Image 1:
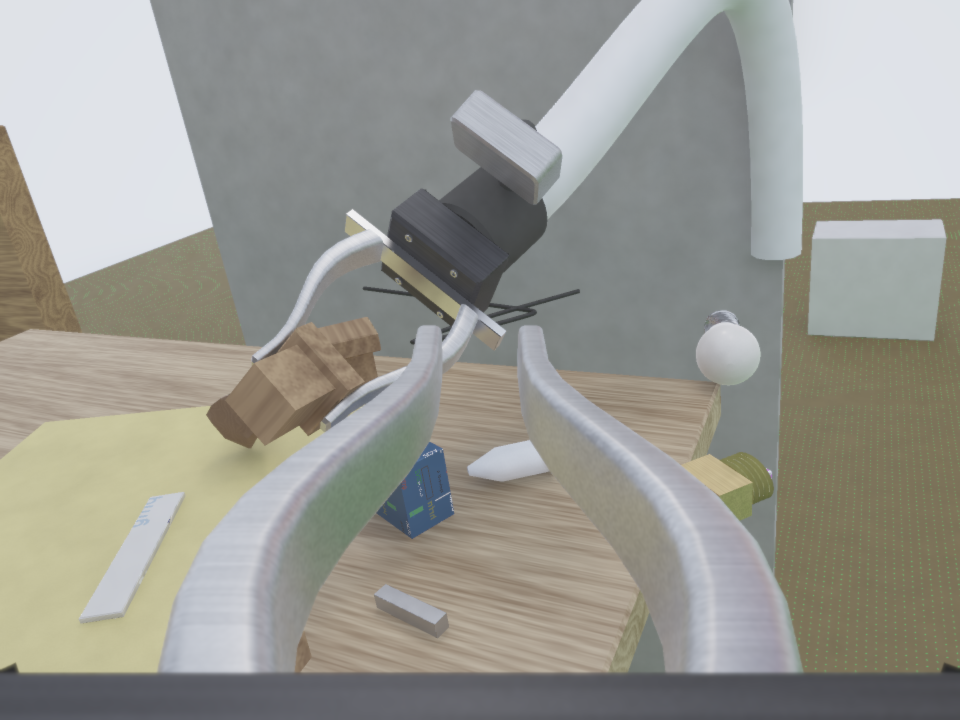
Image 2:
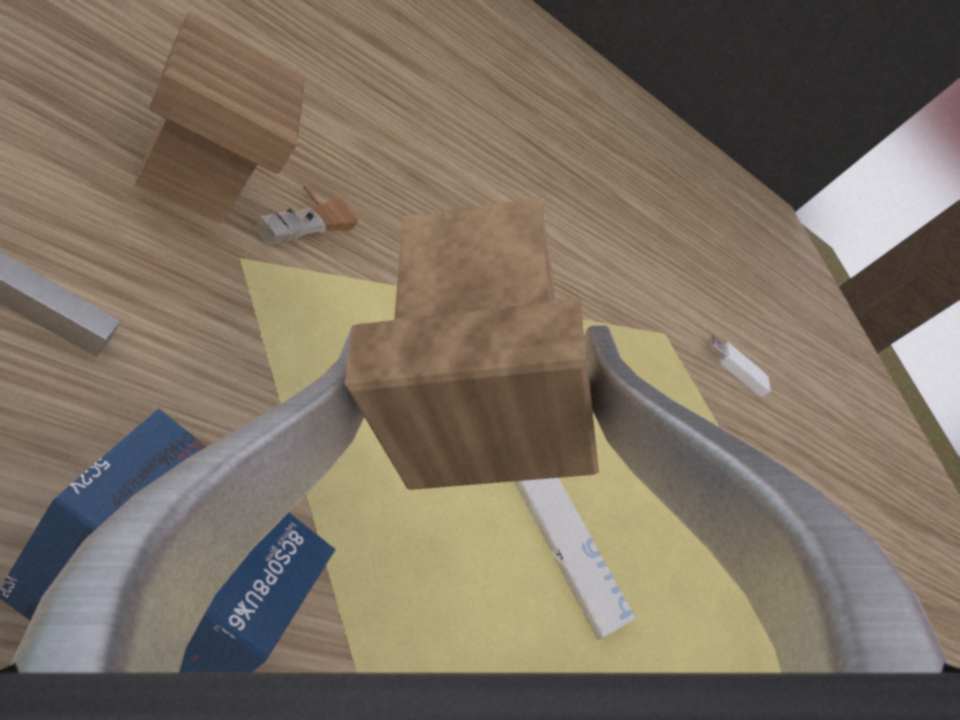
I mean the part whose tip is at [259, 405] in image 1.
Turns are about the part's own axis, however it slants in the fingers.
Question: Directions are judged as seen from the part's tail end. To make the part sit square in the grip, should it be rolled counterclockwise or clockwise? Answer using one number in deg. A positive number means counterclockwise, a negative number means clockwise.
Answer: -10
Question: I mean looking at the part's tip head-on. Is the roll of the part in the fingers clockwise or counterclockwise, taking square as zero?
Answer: clockwise
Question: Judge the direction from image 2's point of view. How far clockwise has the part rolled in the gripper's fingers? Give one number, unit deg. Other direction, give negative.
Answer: -10
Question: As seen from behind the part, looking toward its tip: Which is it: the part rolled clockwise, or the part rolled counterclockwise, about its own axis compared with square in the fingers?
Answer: counterclockwise
